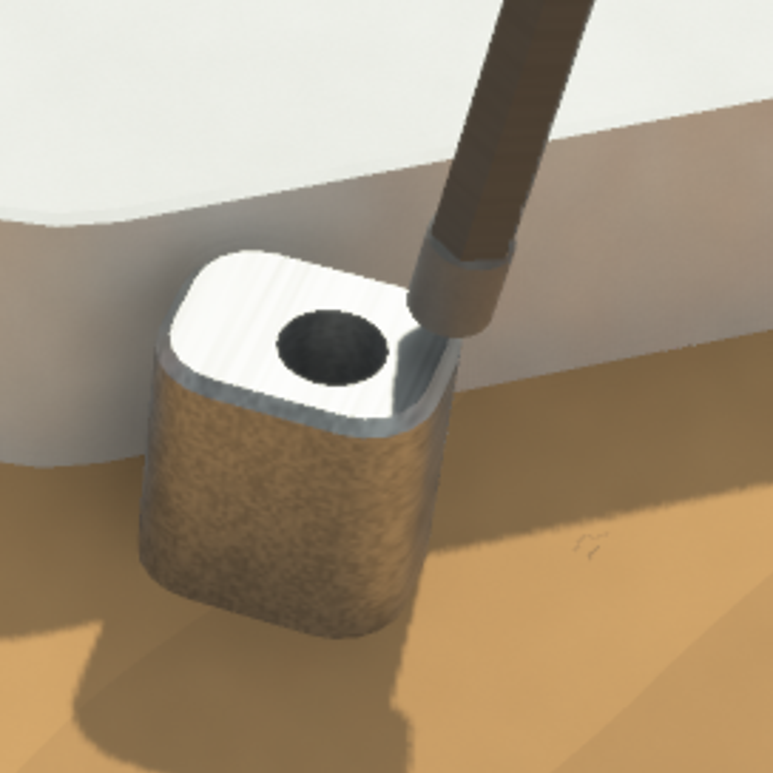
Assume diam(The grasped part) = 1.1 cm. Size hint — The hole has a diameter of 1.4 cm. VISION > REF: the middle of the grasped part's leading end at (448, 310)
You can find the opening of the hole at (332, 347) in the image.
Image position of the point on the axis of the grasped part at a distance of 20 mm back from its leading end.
(485, 196)

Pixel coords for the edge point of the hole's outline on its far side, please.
(338, 310)

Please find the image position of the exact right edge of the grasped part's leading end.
(483, 317)

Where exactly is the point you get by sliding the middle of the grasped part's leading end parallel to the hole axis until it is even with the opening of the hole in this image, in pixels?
(444, 331)

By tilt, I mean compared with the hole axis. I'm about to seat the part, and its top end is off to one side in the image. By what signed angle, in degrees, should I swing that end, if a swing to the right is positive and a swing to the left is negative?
-6°

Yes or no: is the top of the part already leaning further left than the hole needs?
no

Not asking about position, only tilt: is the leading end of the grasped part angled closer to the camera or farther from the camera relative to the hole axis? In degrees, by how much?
4° farther

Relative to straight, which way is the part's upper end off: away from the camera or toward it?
Its upper end is off toward the camera.

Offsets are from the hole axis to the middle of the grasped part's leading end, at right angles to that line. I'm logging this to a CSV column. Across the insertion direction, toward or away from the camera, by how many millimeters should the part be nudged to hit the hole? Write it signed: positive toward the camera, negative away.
5.6

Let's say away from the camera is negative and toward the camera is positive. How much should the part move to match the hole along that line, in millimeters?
+5.6 mm

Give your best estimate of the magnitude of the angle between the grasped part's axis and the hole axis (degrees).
7
